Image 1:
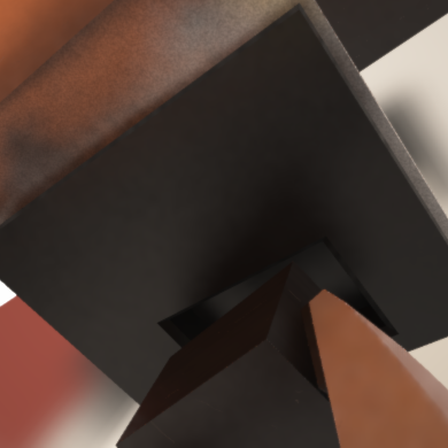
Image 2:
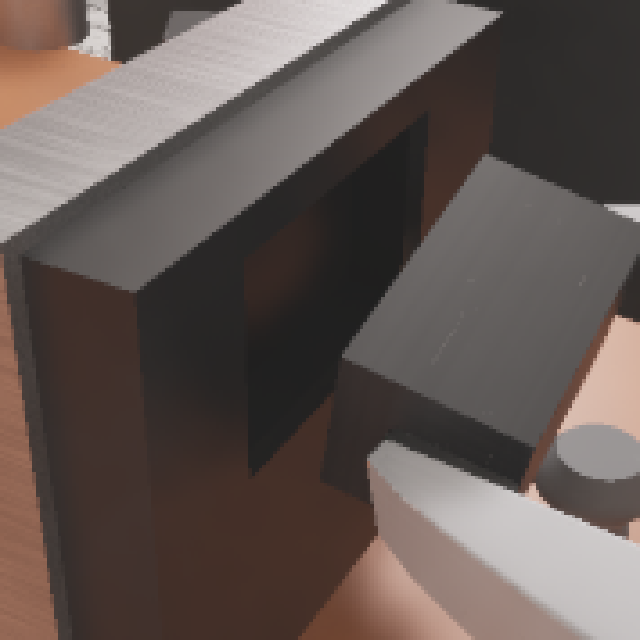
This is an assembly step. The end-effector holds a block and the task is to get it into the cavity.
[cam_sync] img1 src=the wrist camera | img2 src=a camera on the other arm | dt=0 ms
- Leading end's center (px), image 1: (266, 352)
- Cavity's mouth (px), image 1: (274, 328)
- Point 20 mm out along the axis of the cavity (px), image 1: (269, 399)
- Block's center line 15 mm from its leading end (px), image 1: (249, 403)
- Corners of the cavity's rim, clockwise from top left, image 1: (167, 325), (323, 246), (387, 331), (235, 393)
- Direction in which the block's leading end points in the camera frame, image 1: [0.26, -0.31, 0.92]
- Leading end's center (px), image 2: (403, 314)
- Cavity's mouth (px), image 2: (344, 285)
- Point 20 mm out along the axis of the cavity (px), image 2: (476, 325)
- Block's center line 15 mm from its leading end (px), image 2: (502, 359)
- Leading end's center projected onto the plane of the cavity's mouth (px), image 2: (344, 296)
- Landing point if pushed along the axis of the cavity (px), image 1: (268, 323)
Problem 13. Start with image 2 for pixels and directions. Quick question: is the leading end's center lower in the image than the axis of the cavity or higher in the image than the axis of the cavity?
Lower
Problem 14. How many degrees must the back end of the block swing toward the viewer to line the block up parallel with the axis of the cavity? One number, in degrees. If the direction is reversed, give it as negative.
9.0
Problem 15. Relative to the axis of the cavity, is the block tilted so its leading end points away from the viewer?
No
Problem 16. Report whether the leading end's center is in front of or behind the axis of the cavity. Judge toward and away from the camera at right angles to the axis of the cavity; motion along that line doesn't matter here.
Behind
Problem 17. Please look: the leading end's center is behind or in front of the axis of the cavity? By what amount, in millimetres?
1.3 mm behind
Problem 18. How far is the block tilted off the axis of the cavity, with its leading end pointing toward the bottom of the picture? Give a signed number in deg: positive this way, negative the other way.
-7.8
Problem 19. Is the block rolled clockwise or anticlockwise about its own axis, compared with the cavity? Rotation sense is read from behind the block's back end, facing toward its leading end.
Anticlockwise
